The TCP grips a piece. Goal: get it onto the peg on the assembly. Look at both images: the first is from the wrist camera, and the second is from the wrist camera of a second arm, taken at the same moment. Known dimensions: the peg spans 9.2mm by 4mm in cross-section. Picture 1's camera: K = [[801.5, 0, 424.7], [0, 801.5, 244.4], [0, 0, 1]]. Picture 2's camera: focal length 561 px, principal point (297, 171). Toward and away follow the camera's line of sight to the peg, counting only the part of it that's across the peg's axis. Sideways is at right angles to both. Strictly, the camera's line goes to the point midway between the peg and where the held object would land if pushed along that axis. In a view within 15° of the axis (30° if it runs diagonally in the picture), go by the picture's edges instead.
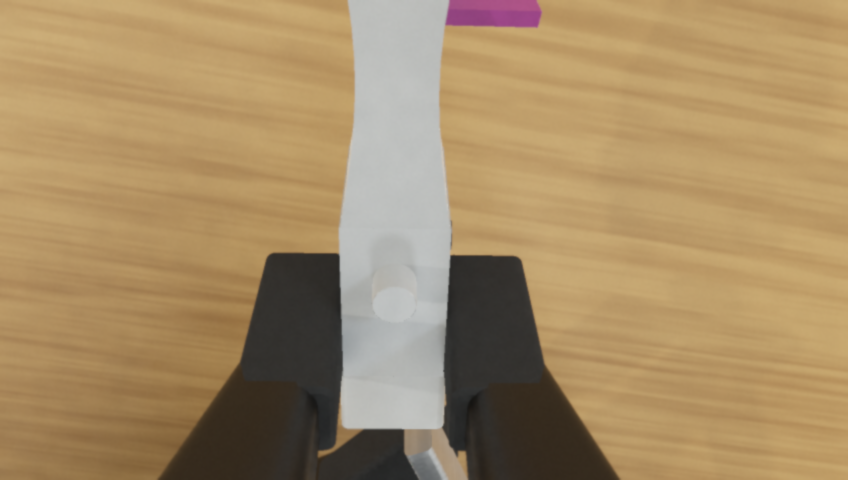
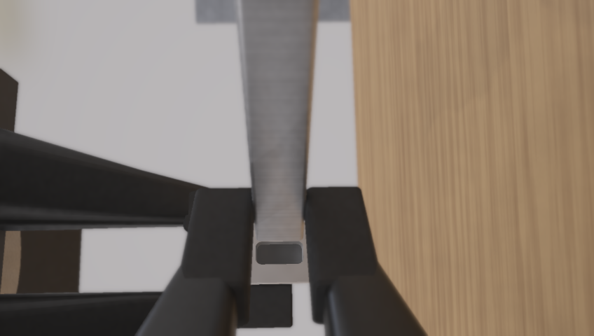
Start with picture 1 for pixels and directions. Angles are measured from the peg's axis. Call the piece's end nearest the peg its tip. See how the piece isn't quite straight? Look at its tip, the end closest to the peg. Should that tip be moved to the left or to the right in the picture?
Right
